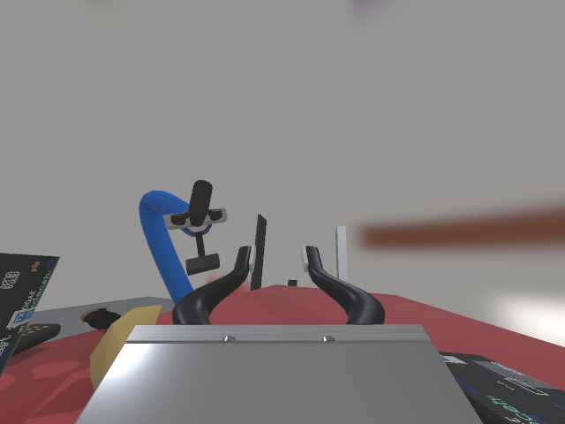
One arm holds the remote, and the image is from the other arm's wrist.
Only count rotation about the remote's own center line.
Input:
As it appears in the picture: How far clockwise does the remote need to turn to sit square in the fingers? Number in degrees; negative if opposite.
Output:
-18

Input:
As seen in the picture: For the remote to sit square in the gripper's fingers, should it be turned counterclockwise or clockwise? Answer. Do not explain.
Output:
counterclockwise
